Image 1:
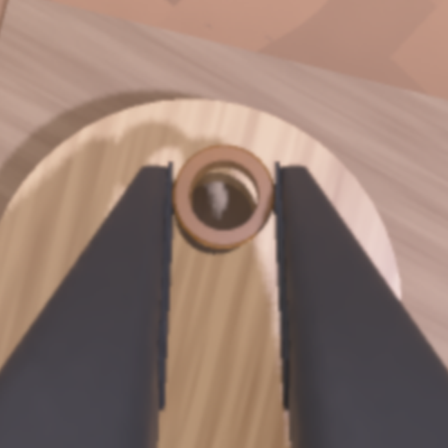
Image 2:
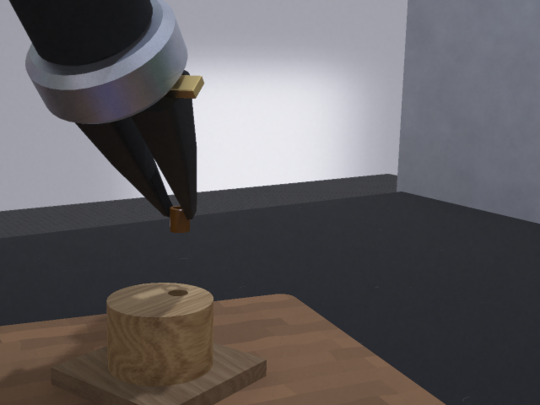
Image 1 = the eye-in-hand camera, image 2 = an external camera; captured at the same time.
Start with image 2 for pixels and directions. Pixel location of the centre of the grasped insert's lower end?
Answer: [179, 230]

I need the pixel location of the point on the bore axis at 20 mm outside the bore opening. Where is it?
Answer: [177, 263]

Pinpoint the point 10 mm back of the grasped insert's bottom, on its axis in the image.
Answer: [179, 215]

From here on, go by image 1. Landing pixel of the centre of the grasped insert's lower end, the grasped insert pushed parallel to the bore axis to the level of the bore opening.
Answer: [223, 213]

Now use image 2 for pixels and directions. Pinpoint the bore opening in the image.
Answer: [177, 292]

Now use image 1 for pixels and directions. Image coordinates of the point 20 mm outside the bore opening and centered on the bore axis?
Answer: [215, 208]

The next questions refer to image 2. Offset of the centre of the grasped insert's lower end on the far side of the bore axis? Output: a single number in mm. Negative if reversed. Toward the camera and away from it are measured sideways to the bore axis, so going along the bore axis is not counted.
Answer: -0.6

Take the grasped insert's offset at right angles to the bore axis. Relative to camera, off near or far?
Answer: Near

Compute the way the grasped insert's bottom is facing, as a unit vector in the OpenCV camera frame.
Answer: [-0.02, 0.98, 0.20]

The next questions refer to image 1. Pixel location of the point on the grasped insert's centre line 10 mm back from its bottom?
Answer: [223, 197]

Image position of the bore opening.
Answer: [215, 213]

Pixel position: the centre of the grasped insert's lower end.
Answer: [223, 201]

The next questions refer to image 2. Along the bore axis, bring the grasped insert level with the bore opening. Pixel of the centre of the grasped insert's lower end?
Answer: [179, 293]

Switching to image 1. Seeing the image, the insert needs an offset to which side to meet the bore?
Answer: The left

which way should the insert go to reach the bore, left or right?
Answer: left
